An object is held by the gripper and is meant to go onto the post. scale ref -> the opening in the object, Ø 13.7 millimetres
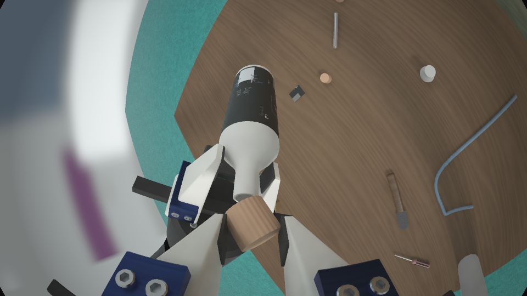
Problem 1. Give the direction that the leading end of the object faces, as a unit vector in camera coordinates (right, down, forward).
[-0.52, -0.68, 0.51]

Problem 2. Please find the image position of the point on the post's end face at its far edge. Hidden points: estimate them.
(245, 204)

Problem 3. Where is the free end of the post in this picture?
(245, 199)

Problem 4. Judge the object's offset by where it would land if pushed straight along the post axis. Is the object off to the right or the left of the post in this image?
The left

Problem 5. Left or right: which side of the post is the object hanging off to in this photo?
left

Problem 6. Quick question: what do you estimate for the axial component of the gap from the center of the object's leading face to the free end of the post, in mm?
8

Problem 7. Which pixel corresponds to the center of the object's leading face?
(242, 208)

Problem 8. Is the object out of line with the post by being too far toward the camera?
Yes

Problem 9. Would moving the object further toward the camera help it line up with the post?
No
